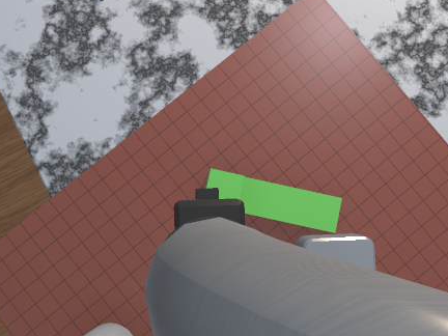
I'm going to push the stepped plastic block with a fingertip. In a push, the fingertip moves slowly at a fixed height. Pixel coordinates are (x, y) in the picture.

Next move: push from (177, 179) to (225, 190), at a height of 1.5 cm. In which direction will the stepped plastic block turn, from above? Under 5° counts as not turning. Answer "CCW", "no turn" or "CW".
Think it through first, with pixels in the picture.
In the picture, it goes mostly right.
The center of mass is at (252, 196).
The push's line passes through the center of mass.
Pushing right, through the center of mass, slides it with almost no turn.
Answer: no turn
